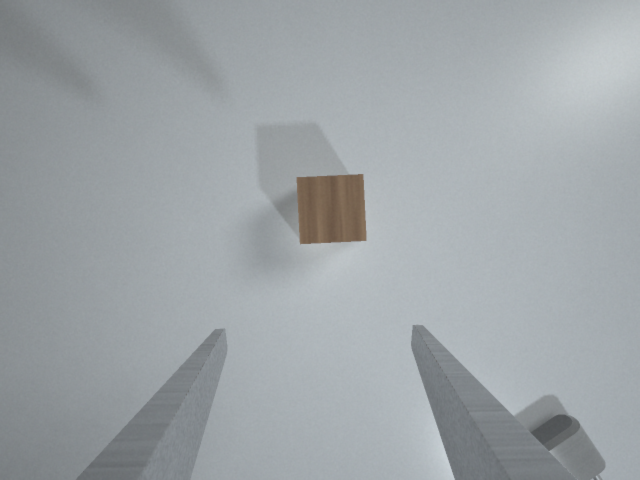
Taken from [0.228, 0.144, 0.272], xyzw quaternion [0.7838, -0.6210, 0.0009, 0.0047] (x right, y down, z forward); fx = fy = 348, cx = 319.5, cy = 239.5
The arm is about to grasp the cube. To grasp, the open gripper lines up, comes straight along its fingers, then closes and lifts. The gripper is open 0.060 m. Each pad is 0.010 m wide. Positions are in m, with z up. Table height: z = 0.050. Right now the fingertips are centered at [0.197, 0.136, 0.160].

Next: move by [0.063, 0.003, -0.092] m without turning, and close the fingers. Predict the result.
It's held firmly, and lifts cleanly.

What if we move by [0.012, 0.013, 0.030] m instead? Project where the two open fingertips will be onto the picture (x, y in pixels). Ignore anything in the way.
[151, 312] and [403, 307]

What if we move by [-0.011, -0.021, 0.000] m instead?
[281, 387] and [465, 383]

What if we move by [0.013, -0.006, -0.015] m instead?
[262, 296] and [426, 293]

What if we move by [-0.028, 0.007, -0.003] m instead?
[188, 412] and [368, 408]
